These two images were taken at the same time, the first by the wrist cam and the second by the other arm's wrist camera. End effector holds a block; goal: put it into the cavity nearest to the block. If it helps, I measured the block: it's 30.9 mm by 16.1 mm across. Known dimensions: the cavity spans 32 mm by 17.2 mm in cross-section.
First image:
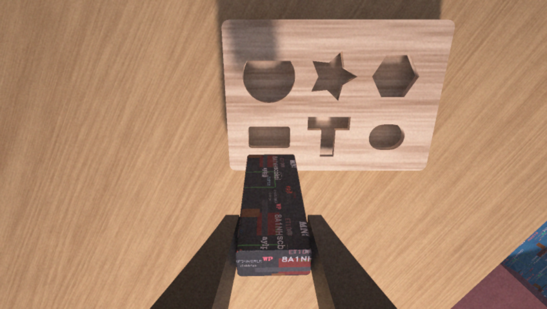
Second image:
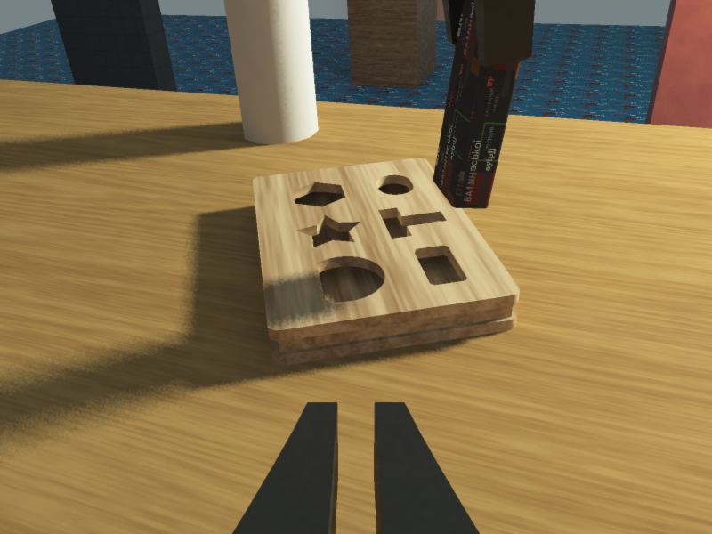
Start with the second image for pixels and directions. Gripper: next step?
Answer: Tilt the block's back end 8° left and 4° closer to the camera, pivoting on its tip. Move the block 7.7 mm left and 4.3 mm closer to the camera. Then guide it straight in.
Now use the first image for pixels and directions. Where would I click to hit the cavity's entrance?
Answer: [269, 137]
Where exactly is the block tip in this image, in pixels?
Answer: [271, 164]
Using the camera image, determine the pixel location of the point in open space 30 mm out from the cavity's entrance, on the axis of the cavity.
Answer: [268, 150]
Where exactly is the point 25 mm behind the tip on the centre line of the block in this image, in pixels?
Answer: [271, 186]
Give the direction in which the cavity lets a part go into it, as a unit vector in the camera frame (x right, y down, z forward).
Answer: [0.00, -0.34, 0.94]
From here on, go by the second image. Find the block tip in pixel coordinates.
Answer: [459, 193]
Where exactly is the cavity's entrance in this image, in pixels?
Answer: [439, 264]
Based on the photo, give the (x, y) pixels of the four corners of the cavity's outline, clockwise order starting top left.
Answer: [412, 249], [446, 244], [468, 280], [431, 285]
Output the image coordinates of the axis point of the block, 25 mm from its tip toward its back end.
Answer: [469, 138]
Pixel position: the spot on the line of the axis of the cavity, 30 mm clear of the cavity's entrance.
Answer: [440, 206]
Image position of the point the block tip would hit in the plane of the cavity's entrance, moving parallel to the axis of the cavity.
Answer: [456, 259]
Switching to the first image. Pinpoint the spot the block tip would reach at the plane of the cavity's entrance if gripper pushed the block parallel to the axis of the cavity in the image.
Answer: [271, 148]
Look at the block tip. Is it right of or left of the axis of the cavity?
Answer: Right
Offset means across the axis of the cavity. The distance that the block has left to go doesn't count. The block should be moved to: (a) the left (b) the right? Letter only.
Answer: a
